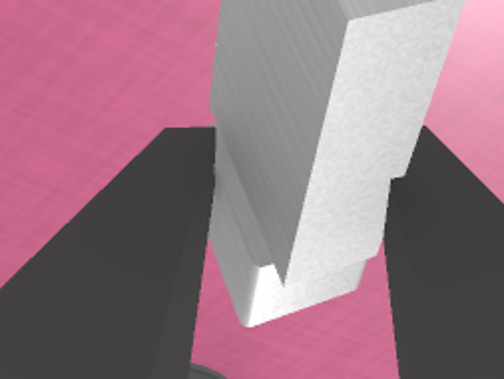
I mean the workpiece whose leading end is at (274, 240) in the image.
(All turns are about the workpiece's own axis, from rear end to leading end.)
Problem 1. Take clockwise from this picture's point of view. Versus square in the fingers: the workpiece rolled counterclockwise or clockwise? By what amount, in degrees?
Counterclockwise, 22°

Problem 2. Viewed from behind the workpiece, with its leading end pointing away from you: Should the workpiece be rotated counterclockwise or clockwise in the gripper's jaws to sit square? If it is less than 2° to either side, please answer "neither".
Clockwise

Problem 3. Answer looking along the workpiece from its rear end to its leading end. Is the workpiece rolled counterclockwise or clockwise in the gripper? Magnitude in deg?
Counterclockwise, 22°
